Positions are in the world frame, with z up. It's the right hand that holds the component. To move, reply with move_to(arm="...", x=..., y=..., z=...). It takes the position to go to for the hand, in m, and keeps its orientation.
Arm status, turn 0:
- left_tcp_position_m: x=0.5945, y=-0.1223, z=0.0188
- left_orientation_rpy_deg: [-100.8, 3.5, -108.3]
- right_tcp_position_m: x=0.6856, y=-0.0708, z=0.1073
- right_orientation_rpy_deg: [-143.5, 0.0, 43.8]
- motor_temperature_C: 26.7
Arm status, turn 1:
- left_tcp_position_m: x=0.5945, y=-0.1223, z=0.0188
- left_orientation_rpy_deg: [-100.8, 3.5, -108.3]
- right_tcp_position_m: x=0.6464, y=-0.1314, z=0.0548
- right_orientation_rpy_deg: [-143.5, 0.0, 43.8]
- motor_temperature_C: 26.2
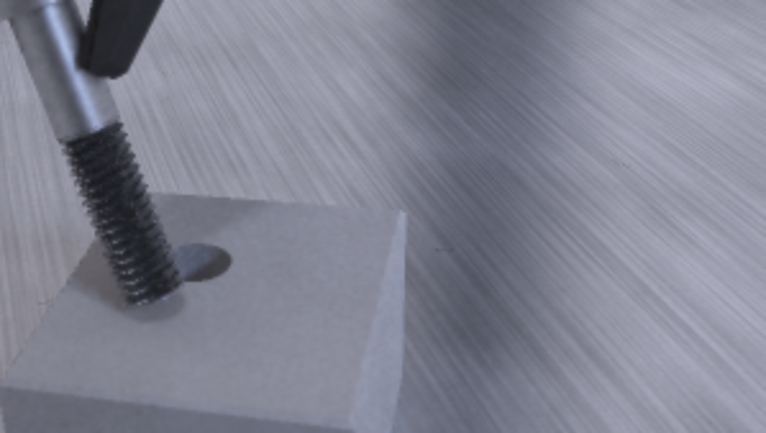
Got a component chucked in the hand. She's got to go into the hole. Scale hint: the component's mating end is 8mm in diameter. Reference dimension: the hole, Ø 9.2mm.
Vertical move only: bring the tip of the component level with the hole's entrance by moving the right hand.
move_to(arm="right", x=0.6464, y=-0.1314, z=0.0533)
